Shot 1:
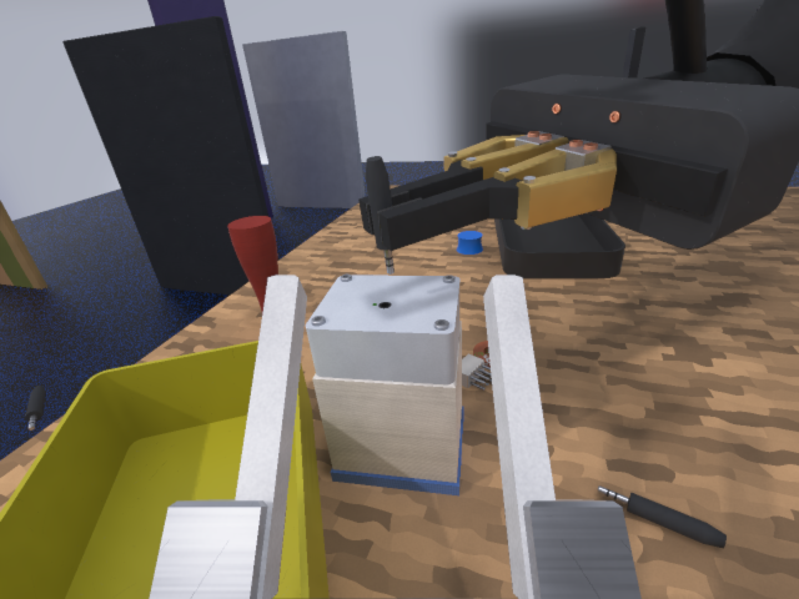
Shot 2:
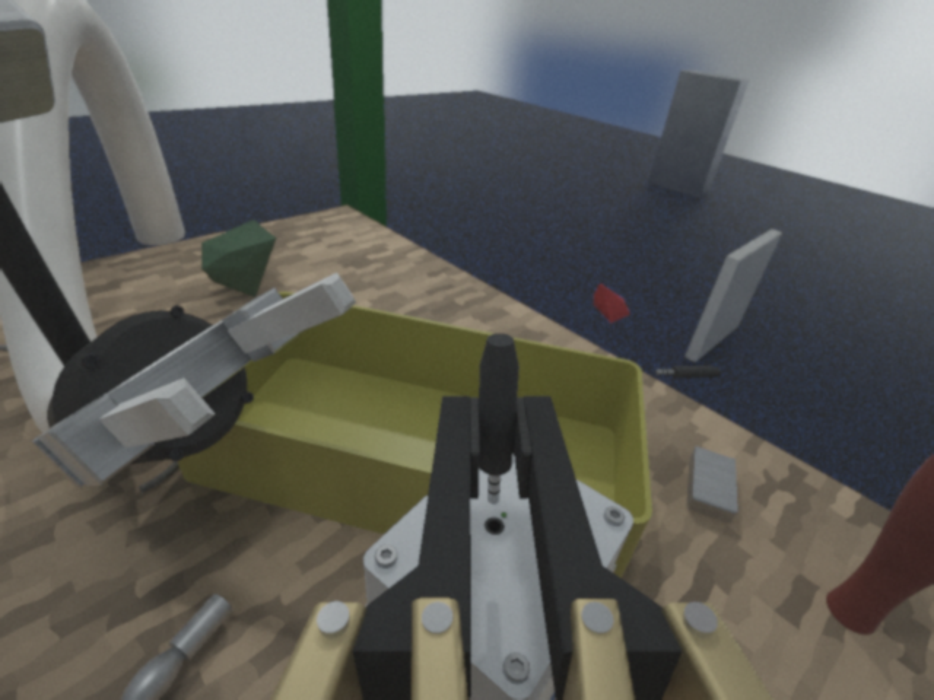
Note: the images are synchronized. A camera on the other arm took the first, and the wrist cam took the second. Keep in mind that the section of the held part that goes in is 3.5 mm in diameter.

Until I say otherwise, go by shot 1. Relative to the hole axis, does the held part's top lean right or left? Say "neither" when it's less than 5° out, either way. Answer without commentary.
neither
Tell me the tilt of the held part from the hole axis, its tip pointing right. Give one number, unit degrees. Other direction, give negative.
+3
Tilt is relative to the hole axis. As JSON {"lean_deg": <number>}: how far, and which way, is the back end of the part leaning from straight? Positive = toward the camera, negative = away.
{"lean_deg": 6}
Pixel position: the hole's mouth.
(384, 305)
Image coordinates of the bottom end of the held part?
(390, 272)
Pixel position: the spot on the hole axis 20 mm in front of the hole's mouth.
(380, 266)
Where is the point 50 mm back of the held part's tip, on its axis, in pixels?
(374, 161)
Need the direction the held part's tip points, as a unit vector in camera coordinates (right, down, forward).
[0.12, 0.82, 0.57]
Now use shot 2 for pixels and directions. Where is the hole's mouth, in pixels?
(494, 525)
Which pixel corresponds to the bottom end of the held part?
(493, 500)
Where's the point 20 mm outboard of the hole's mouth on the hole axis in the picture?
(502, 482)
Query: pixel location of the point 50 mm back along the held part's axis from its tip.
(500, 344)
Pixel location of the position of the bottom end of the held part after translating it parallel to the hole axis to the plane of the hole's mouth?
(487, 536)
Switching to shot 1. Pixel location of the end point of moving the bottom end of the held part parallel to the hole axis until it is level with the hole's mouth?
(393, 304)
